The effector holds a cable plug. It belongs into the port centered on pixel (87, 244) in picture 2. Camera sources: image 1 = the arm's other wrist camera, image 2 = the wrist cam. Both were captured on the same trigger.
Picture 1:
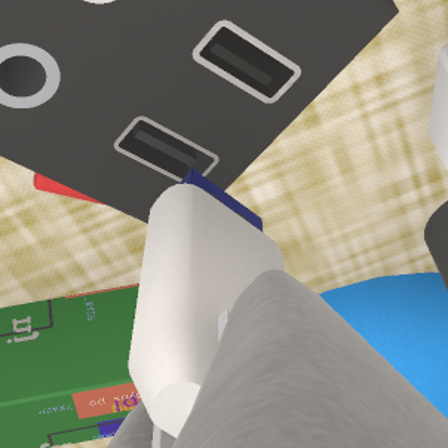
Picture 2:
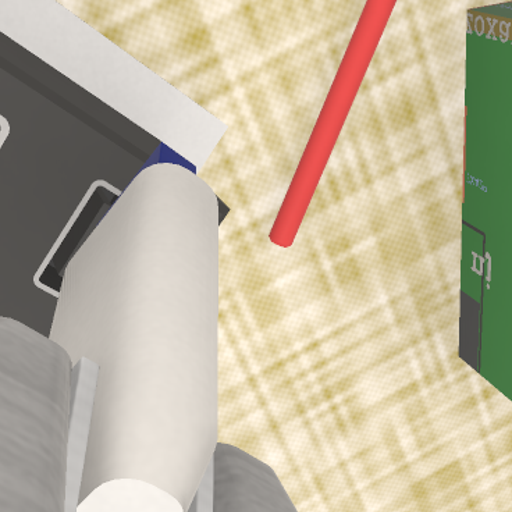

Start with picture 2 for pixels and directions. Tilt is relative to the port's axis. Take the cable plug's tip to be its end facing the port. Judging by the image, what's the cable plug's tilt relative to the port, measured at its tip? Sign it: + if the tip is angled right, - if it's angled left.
16.4°
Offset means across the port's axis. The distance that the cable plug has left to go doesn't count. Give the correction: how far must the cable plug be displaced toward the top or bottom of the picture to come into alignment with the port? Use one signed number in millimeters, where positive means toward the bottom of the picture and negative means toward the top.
+6 mm
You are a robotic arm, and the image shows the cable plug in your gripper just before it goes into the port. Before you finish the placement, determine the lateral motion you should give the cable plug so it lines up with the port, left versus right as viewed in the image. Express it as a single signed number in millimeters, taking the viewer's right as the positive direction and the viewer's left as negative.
-6 mm
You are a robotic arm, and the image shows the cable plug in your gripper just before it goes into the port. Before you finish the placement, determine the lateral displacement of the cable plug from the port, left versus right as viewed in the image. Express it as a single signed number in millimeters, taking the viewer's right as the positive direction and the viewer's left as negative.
+6 mm
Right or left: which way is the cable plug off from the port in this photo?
It's off to the right.
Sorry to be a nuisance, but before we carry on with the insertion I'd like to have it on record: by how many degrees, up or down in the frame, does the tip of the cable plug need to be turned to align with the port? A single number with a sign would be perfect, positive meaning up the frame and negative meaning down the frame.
-11.2°
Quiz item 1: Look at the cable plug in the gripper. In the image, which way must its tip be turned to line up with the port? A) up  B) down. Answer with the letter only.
B
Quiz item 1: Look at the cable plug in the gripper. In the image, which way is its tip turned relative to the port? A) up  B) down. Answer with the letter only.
A
